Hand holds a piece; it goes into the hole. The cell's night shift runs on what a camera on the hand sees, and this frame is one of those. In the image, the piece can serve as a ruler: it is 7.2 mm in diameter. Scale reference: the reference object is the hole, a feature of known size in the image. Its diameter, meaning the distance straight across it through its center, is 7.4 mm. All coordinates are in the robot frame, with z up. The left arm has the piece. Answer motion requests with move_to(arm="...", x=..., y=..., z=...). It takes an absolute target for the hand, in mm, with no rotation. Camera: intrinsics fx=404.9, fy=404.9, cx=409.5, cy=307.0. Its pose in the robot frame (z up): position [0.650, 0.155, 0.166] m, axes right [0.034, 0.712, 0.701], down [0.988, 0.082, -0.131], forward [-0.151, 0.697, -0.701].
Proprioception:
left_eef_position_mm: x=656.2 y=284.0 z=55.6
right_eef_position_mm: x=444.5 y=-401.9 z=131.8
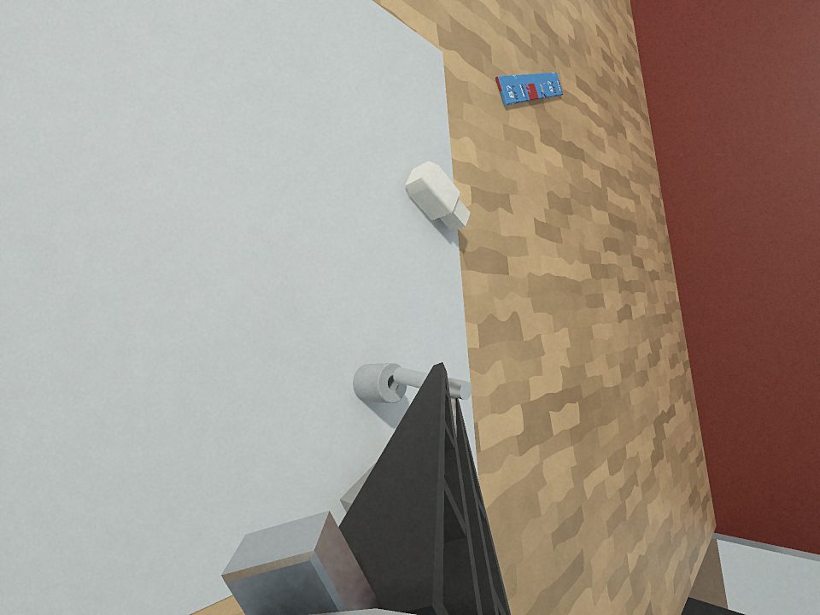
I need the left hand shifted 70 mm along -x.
move_to(arm="left", x=586.2, y=284.0, z=55.6)
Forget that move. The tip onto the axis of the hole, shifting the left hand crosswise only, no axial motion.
move_to(arm="left", x=659.9, y=288.0, z=55.6)
